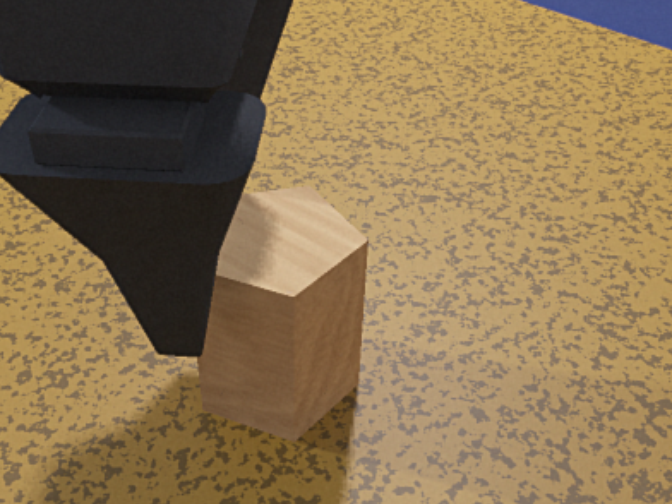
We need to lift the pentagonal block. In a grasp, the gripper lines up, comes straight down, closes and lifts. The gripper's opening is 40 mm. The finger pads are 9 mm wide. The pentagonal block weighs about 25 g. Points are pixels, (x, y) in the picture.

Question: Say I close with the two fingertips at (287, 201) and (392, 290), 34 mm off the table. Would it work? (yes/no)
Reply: yes
